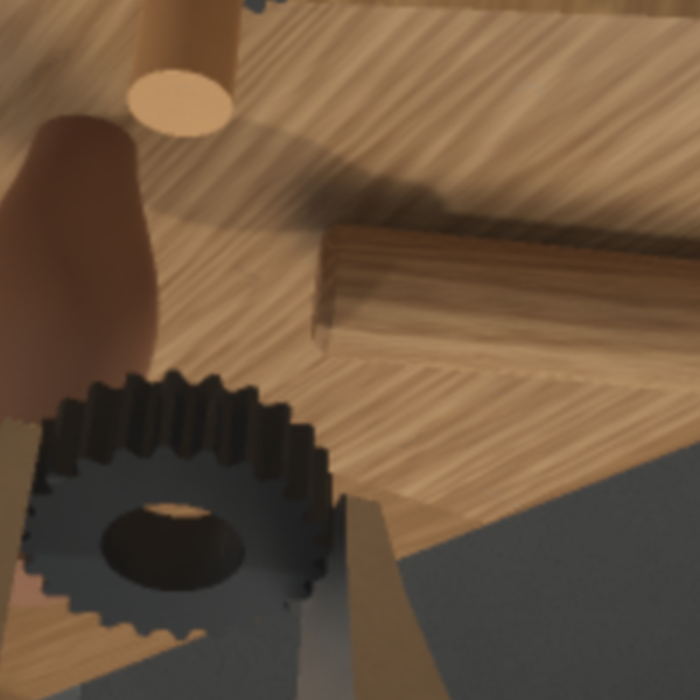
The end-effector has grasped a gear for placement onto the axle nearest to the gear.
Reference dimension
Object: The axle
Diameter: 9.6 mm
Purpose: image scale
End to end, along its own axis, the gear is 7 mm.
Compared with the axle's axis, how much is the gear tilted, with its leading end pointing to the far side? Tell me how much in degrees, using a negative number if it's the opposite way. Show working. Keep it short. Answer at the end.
If it were straight, the gear would be seen about 65° from end-on
It's seen about 51° from end-on
Its back end leans 65 - 51 = 14° to the near side, so its leading end points to the far side
Final answer: +14

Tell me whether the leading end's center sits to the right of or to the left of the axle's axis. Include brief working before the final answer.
Leading end at [181, 473], axle at [180, 104]
Gap along the axis ≈ 36.7 mm
Pushed straight on, it lands at [222, 105]
Its miss has a component of 41.7 px right
Scale that way ≈ 11.04 px/mm
Offset = 41.7 / 11.04 = 3.8 mm
Final answer: right
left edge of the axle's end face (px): [127, 97]
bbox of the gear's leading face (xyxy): [44, 382, 316, 554]
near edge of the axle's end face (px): [183, 71]
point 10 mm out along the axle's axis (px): [168, 193]
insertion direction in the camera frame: [0.04, -0.83, 0.56]
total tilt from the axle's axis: 14°
